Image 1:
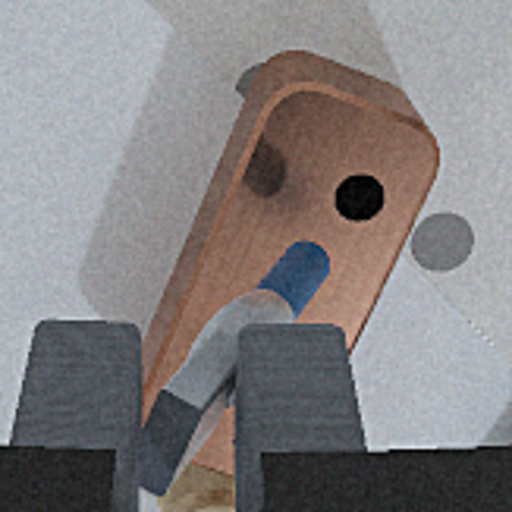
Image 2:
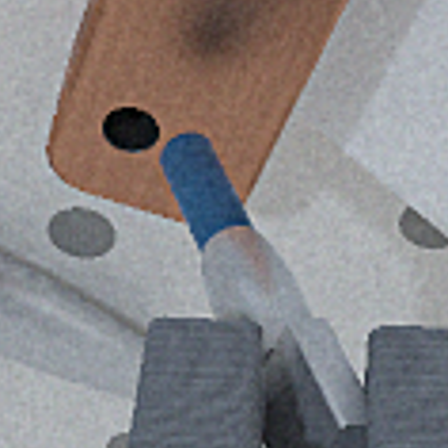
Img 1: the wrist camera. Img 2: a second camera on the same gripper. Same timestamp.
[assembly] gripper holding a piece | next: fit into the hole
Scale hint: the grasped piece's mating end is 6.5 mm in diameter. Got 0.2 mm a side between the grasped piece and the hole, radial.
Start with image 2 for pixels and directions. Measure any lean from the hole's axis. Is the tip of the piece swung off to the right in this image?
No.
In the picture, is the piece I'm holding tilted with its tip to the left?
Yes
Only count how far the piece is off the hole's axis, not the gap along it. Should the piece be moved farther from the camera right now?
Yes
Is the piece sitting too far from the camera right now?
No
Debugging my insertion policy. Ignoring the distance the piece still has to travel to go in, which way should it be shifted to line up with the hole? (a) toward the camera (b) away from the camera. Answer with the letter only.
b
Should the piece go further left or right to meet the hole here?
left
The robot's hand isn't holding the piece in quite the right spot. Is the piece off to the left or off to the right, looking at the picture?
It's off to the right.
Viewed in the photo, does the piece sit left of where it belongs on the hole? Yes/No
No
